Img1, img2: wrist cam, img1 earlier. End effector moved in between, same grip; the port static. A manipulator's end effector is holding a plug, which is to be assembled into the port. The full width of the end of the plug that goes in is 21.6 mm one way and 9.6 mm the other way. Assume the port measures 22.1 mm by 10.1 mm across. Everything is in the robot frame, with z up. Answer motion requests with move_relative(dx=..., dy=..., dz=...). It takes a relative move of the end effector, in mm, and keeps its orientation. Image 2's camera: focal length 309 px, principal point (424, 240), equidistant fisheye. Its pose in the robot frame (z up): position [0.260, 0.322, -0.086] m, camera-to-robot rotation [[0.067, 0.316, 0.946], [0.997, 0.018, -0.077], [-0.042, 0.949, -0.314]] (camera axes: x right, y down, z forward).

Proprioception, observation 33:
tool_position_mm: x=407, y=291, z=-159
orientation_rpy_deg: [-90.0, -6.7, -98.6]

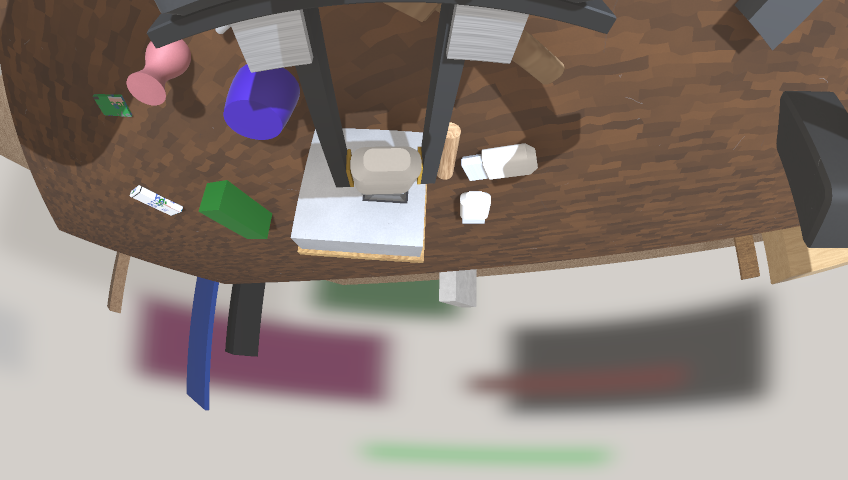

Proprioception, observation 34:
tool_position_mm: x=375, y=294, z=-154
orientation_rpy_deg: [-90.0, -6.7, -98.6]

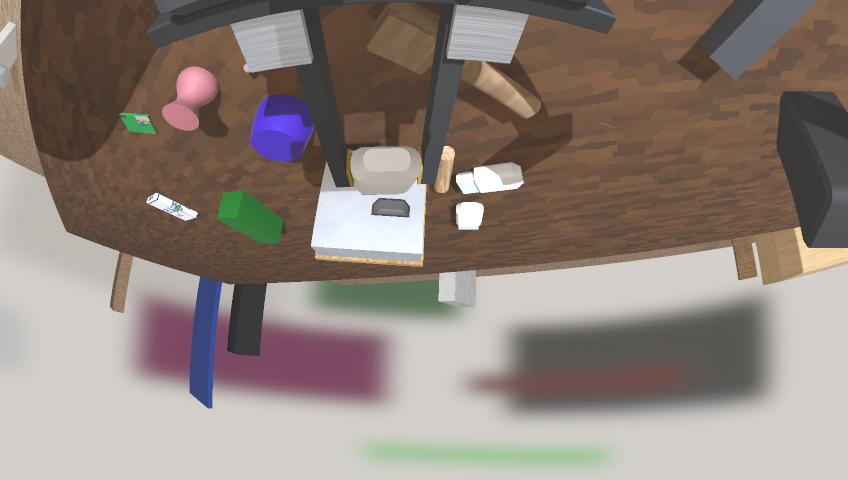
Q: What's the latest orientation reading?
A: [-90.0, -6.7, -98.6]
